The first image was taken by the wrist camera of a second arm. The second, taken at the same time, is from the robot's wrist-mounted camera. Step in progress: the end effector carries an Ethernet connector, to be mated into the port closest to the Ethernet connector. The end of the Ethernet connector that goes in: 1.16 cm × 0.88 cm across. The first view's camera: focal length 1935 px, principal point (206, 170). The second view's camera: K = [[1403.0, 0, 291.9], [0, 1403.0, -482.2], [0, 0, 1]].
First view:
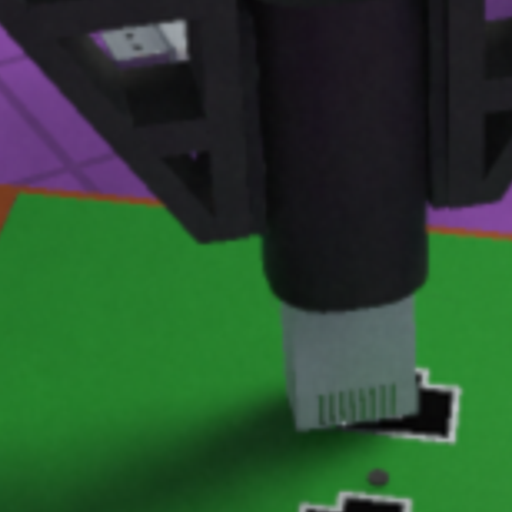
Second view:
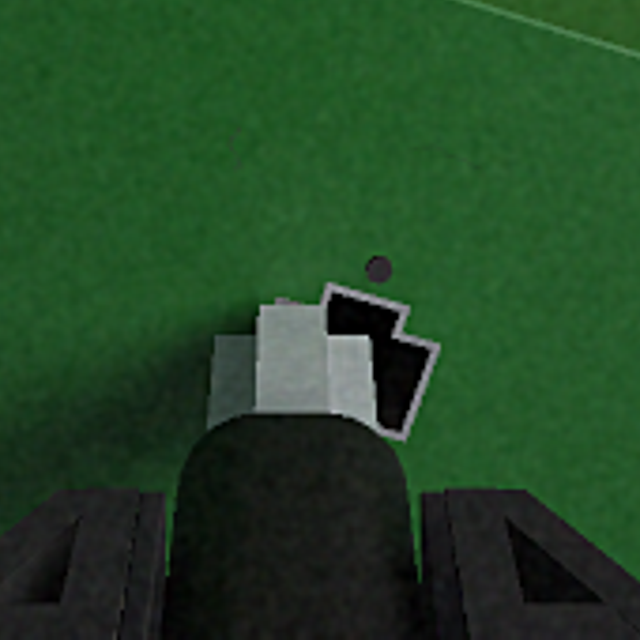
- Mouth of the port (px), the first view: (389, 407)
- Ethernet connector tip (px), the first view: (350, 404)
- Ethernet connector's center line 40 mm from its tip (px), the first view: (333, 27)
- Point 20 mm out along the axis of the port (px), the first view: (398, 239)
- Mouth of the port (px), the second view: (341, 369)
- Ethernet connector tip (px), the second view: (292, 376)
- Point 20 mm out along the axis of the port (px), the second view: (369, 594)
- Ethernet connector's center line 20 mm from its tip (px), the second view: (292, 575)
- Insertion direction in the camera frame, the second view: [-0.05, -0.10, 0.99]
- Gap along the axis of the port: 0.8 mm
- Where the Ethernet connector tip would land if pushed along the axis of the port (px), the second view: (291, 369)
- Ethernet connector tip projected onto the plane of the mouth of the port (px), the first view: (350, 410)
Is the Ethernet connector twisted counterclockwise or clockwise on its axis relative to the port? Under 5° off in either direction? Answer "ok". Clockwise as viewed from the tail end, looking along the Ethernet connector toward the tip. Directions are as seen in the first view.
Counterclockwise
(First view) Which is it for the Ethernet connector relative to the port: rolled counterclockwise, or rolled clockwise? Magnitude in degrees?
Counterclockwise, 19°
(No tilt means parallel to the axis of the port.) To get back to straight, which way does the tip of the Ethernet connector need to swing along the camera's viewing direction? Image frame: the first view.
Away from the camera
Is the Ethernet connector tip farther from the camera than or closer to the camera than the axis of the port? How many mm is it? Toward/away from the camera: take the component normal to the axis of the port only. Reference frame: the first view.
Closer, 0.8 mm
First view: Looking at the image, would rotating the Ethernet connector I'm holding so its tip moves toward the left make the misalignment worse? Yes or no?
No
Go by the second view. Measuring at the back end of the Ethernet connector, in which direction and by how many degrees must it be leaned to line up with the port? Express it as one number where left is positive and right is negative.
-2°
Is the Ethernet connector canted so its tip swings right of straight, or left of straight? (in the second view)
Right
